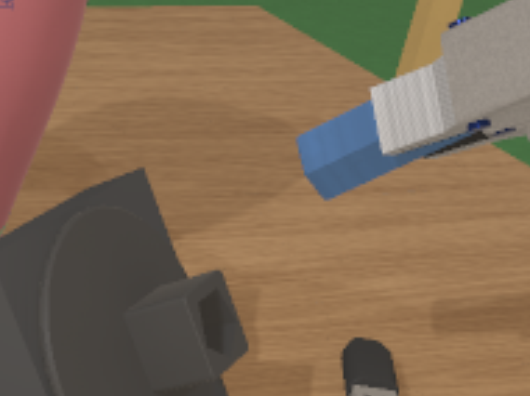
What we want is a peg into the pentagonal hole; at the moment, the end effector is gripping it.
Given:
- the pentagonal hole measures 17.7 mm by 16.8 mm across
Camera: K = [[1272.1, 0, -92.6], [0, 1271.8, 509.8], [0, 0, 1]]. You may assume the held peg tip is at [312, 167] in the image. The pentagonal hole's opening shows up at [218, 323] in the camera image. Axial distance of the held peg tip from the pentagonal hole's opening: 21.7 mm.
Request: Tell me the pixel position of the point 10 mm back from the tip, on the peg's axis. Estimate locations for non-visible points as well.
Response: [351, 148]
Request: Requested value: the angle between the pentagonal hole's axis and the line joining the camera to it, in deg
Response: 60.9
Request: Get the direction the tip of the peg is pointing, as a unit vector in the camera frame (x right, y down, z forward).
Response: [-0.74, 0.28, 0.61]
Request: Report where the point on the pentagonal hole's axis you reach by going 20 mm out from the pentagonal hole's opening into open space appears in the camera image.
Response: [292, 304]
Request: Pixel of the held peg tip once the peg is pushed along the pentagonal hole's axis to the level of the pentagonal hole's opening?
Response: [234, 193]
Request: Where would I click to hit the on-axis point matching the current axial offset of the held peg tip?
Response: [299, 302]
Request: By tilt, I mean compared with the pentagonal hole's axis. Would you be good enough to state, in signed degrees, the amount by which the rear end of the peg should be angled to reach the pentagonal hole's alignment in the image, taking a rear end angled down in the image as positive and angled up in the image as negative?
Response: +7.5°
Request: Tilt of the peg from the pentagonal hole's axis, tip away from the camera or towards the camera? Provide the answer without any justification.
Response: towards
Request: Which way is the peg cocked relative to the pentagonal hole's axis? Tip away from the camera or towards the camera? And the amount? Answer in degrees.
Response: 7.7 deg towards
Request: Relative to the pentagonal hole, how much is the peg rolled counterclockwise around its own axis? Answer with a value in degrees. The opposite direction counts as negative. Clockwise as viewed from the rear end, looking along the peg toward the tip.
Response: -17.6
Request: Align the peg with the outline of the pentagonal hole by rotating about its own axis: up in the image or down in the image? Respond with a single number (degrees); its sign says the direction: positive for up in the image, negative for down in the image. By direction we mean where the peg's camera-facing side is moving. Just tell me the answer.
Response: -17.6
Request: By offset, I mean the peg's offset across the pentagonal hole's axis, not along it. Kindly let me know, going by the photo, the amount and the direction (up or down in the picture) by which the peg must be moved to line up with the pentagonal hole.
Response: Down, 29.9 mm
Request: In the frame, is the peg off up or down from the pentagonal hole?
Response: up
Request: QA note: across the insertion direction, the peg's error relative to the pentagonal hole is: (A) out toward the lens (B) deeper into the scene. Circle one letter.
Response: B
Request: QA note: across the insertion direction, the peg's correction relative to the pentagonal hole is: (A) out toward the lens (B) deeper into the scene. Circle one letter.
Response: A
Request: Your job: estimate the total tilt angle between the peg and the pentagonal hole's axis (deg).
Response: 10.7
